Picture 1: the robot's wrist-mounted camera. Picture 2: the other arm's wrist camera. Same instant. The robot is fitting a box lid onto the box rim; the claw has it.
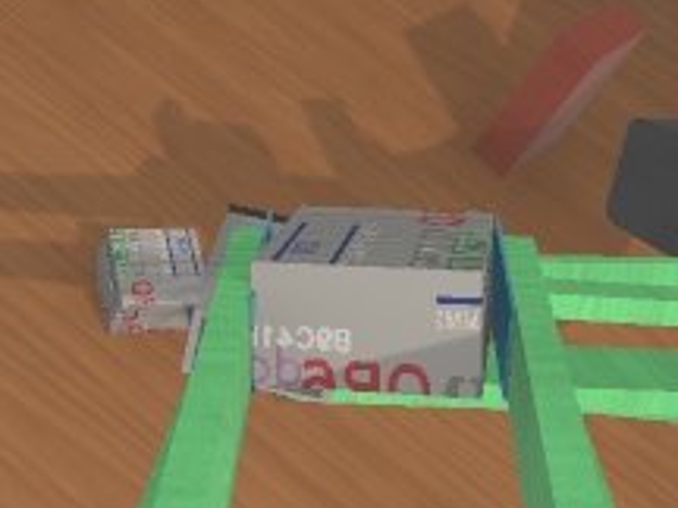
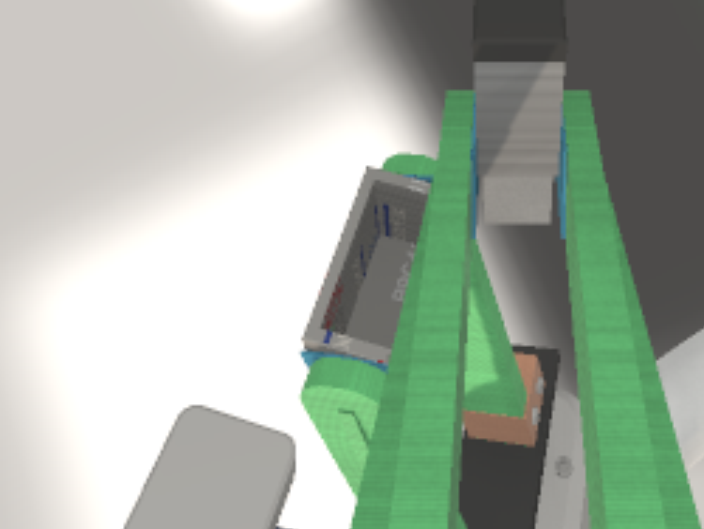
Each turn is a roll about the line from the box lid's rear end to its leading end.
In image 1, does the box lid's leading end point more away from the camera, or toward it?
Away
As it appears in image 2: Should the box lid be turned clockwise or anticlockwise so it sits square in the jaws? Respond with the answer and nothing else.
Anticlockwise
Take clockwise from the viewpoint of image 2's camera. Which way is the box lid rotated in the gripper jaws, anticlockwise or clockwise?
Clockwise
